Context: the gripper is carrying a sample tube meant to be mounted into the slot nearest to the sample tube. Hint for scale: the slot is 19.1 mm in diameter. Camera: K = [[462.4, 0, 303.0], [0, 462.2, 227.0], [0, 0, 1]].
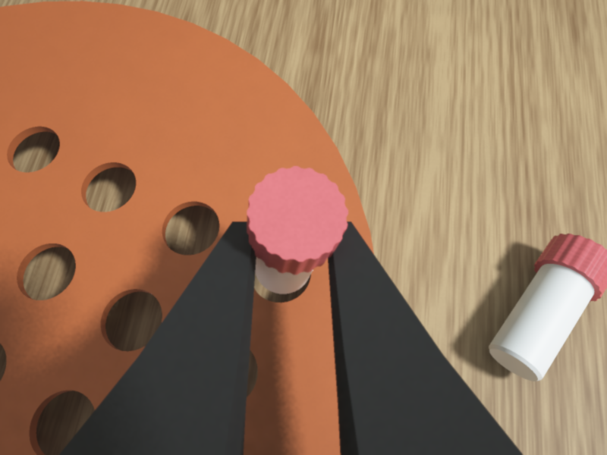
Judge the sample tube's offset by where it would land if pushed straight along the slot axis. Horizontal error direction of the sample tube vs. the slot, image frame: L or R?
R
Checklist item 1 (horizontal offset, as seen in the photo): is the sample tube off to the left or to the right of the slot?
Right
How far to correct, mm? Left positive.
1.1 mm
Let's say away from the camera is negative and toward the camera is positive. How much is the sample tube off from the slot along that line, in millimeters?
+0.8 mm
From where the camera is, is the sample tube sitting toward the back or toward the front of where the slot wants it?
front
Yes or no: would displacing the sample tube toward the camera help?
No
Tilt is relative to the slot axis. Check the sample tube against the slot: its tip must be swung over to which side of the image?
Right
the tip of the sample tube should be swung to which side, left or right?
right
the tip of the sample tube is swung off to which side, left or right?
left
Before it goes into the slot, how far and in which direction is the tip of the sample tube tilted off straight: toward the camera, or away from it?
4.8° away from the camera
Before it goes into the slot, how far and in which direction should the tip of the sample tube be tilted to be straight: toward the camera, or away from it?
4.8° toward the camera
